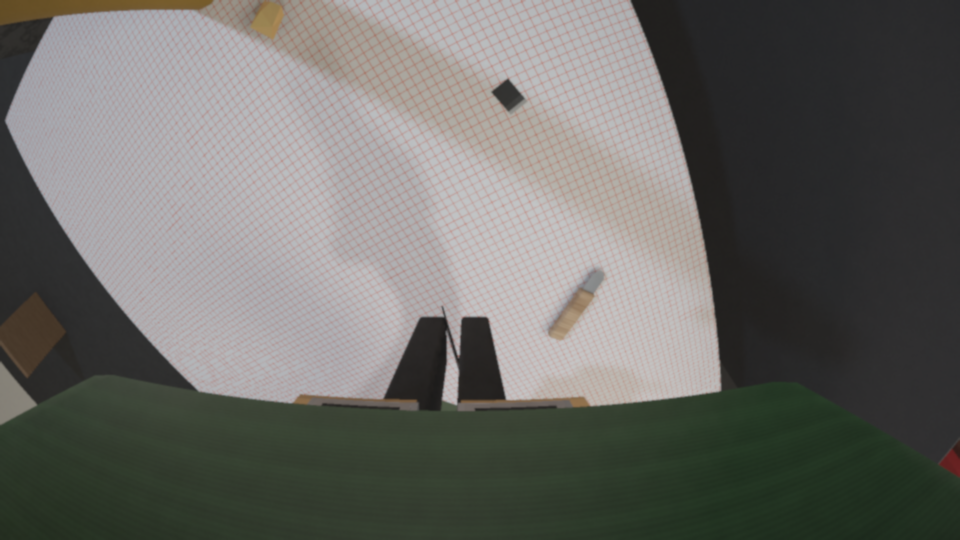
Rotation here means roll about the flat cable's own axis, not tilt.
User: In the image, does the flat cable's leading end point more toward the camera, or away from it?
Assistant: away
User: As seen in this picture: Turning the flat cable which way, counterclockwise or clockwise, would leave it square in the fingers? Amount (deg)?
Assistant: clockwise, 16°
